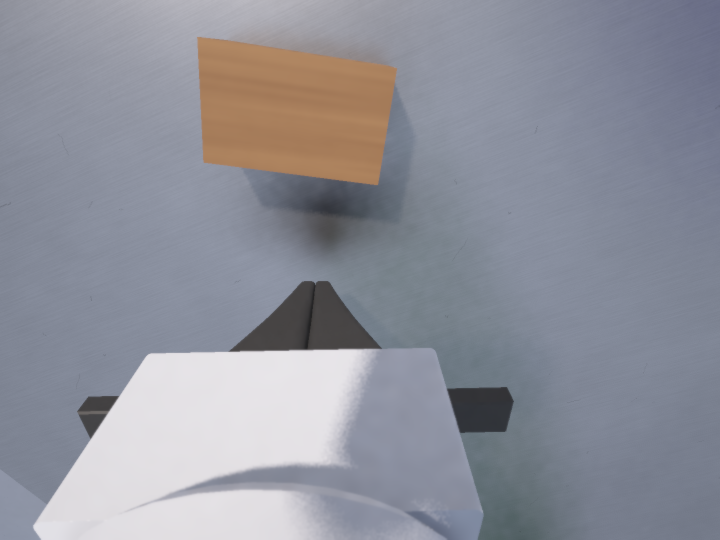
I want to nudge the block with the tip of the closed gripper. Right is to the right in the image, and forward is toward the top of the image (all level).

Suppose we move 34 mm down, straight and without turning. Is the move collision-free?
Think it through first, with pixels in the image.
Path of the gripper's tip: [316, 295] to [321, 256]
Height above the table: 23 mm to -11 mm
After 24 mm, a finger hits the table at [326, 256].
Answer: No.

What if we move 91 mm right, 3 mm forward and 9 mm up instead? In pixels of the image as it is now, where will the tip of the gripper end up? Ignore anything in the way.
[553, 298]

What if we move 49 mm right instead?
[438, 293]

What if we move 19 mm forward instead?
[313, 252]
